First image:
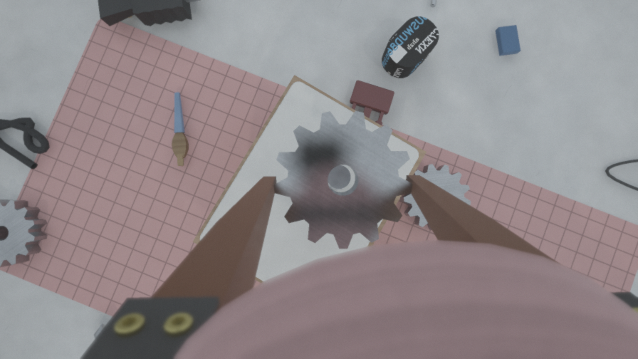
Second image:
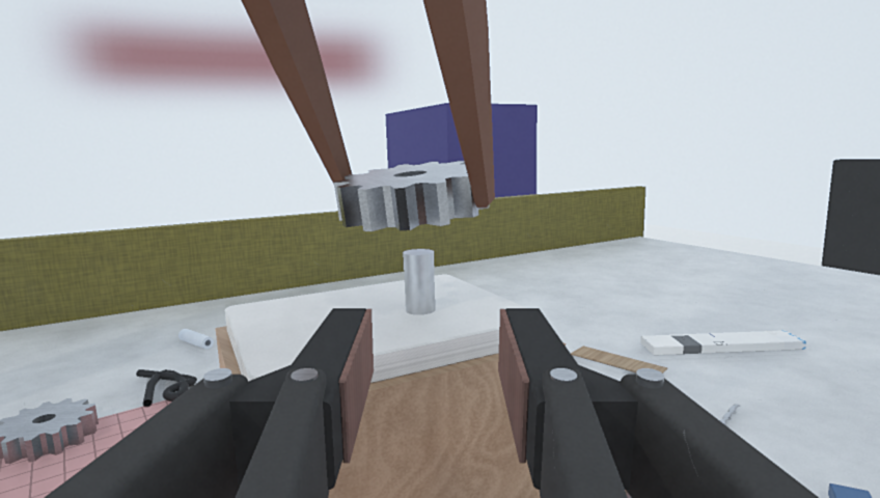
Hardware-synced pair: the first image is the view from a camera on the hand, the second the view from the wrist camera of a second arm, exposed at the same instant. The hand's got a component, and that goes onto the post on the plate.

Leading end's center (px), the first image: [341, 178]
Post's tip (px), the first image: [338, 176]
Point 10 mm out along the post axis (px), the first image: [339, 175]
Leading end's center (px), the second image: [414, 211]
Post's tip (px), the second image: [418, 252]
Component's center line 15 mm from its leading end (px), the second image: [410, 174]
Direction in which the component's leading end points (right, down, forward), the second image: [0.10, 0.95, 0.29]
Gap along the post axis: 17.1 mm
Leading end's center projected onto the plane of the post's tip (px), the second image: [416, 252]
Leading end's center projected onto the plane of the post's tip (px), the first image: [339, 180]

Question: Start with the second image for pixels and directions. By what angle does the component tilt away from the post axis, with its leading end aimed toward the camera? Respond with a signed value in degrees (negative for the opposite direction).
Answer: -6

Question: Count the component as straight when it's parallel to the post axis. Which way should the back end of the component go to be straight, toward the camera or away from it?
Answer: Away from the camera, by 6°.

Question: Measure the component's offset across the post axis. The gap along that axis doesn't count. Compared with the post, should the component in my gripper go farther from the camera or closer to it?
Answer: It should go farther from the camera.

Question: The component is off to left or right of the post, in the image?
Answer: Left

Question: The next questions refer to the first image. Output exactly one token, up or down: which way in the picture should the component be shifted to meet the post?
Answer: up

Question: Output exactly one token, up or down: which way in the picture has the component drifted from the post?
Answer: down
